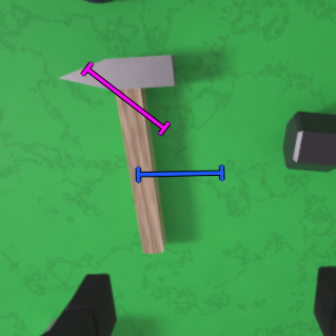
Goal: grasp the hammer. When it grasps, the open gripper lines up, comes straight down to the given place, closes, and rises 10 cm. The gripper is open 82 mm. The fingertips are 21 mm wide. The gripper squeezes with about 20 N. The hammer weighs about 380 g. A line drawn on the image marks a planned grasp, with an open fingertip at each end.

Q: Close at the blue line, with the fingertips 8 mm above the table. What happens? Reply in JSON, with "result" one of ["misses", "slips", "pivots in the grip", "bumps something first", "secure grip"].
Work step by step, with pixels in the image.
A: Open fingertips: (138, 174) and (221, 172)
Way in: a finger hits the hammer at (128, 166).
Answer: {"result": "bumps something first"}
